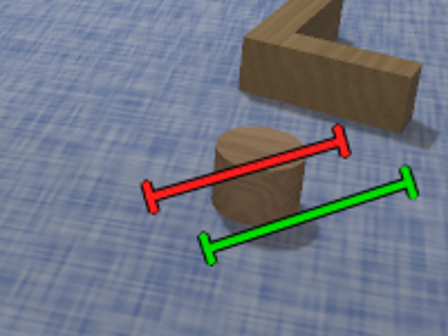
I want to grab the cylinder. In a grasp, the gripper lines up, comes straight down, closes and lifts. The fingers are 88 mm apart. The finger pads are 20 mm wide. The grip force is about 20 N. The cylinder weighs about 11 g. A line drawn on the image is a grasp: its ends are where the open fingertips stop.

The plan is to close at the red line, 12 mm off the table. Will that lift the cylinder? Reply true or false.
true
